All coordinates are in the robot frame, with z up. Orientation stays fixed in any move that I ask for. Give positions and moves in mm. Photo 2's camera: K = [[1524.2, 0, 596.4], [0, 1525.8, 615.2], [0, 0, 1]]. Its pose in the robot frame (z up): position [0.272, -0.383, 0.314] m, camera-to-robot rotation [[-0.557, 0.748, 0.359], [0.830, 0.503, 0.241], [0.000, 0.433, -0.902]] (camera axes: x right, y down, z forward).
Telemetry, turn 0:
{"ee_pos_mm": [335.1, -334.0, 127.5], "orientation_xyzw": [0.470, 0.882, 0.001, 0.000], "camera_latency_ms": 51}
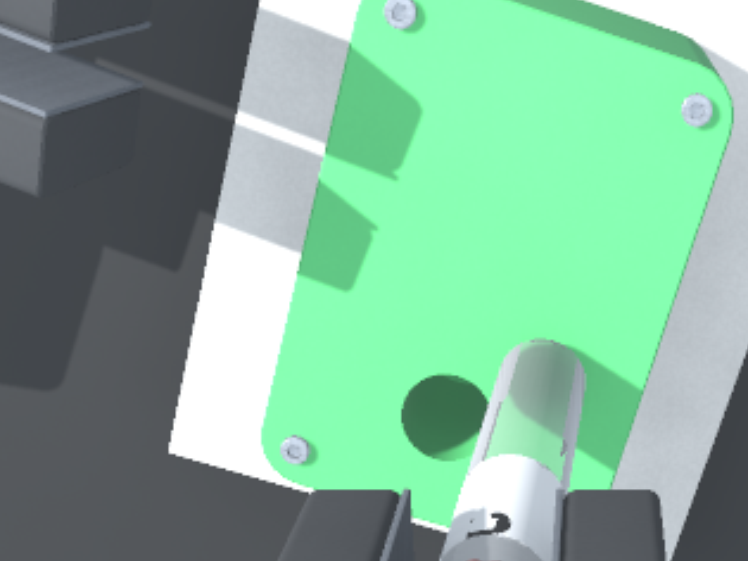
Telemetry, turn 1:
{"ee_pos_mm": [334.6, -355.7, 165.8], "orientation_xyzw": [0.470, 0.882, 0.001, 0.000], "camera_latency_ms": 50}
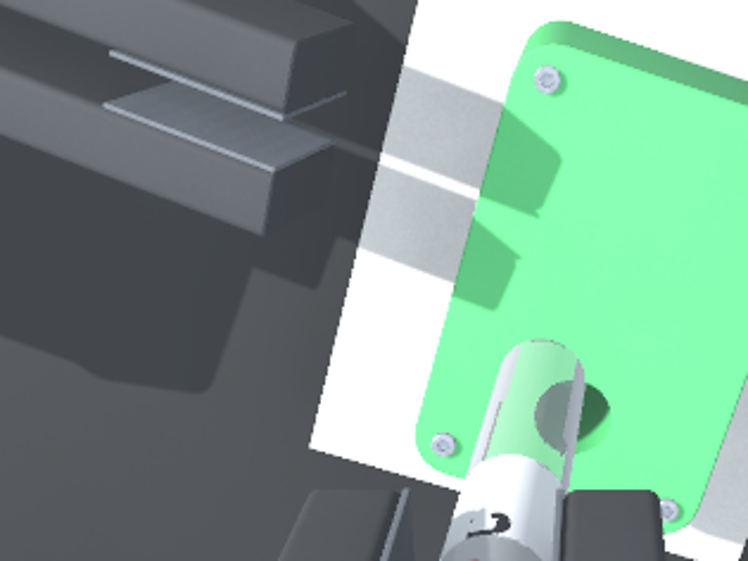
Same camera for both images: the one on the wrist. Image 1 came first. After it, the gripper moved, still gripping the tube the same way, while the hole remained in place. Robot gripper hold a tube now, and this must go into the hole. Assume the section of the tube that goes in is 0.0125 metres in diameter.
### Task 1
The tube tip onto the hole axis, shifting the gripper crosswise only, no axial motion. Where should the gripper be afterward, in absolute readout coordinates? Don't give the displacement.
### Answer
[348.0, -342.3, 165.8]
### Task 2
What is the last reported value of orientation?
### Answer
[0.470, 0.882, 0.001, 0.000]
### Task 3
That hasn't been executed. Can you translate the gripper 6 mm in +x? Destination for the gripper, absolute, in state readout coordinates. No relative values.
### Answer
[340.6, -355.7, 165.8]
